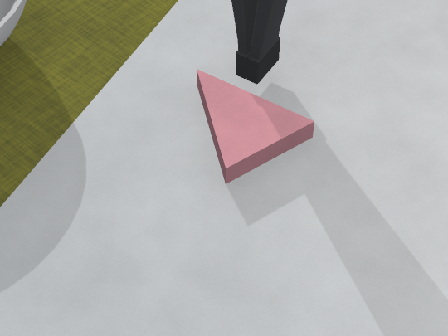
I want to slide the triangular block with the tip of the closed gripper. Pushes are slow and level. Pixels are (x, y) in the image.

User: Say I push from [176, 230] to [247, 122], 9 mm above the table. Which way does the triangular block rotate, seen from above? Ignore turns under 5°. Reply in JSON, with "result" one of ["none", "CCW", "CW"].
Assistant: {"result": "CCW"}
